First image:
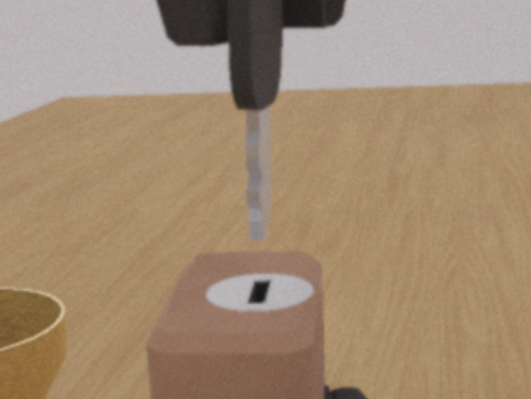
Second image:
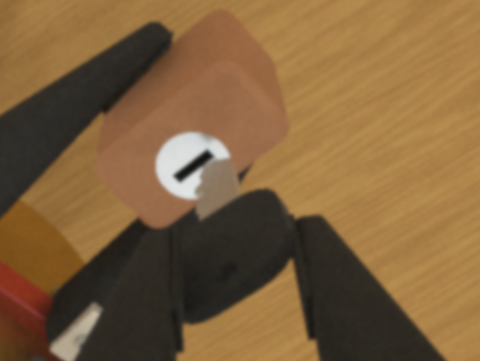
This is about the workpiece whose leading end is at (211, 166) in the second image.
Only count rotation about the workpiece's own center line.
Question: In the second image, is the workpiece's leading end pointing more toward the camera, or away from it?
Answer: Away

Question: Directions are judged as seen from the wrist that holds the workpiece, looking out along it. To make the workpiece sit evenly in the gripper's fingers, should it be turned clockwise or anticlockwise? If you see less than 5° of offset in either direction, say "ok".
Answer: Clockwise

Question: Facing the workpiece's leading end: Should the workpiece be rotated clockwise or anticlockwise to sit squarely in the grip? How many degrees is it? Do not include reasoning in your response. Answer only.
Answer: 29° anticlockwise

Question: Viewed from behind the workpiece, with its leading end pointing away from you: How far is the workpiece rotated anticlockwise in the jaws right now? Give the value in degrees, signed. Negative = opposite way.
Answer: 29

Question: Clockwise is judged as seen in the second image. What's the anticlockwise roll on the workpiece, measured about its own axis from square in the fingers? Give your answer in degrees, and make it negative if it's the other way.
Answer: 29
